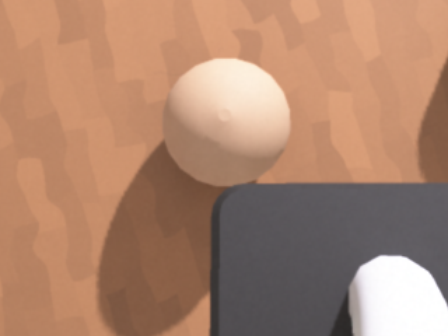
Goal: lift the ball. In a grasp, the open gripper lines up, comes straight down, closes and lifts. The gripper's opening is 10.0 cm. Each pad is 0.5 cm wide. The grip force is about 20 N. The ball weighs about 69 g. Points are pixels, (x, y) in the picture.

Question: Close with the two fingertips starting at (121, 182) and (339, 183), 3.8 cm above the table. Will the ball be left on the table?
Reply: Yes.
